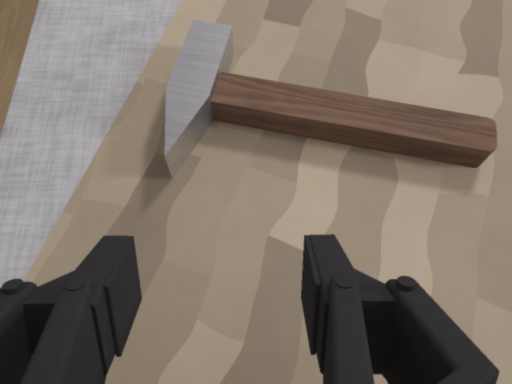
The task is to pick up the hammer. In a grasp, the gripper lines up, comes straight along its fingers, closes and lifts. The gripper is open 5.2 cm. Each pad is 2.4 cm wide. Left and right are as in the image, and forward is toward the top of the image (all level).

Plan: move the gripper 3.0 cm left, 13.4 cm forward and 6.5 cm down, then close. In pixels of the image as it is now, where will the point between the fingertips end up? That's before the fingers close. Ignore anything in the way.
(185, 76)

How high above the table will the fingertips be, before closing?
3.7 cm

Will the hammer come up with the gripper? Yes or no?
No

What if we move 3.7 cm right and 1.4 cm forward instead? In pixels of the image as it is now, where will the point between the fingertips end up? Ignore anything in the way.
(334, 227)

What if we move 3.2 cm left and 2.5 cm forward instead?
(130, 197)

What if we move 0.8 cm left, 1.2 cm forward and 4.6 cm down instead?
(210, 269)

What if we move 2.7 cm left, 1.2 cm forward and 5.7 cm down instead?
(170, 277)

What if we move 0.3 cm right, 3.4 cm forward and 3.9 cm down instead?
(235, 216)

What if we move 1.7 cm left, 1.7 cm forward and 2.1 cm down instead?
(181, 238)

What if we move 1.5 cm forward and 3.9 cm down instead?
(228, 258)
